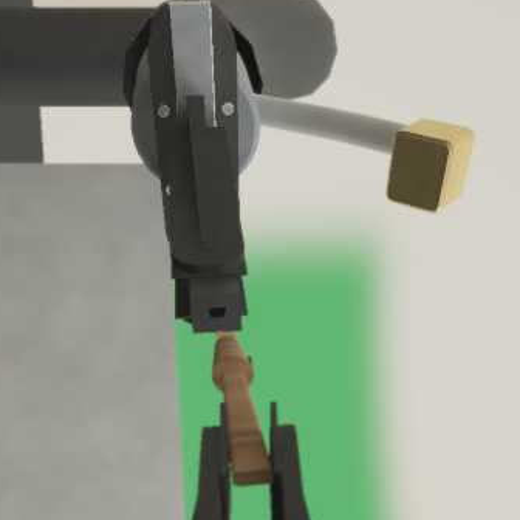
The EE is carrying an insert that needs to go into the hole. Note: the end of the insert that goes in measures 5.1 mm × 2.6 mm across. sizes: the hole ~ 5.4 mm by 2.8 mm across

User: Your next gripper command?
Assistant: Move the insert 1 mm to the left and 2 mm toward the viewer. Then push it straight in.

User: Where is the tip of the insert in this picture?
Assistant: x=224, y=336

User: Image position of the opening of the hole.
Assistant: x=216, y=313

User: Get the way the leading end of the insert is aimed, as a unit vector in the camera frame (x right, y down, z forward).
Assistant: [-0.12, -0.46, 0.88]

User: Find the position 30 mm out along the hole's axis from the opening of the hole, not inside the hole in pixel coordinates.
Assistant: x=221, y=355

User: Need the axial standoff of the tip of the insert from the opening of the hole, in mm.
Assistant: 13

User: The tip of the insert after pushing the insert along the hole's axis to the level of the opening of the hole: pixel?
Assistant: x=222, y=319

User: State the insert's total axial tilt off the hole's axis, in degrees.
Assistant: 1
